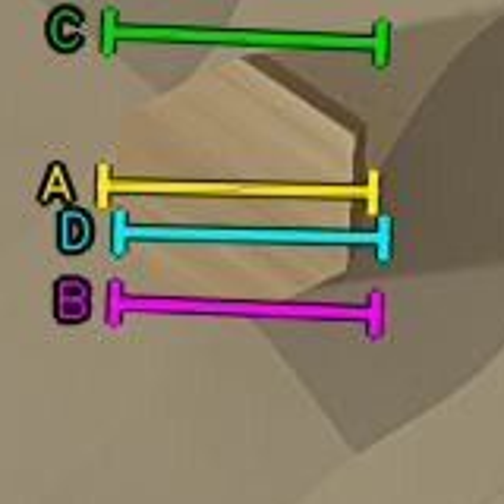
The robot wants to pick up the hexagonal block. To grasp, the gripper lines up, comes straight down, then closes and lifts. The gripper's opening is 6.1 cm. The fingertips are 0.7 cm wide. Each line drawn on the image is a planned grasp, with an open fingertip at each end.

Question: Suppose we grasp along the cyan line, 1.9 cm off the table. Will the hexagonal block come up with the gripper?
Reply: Yes.
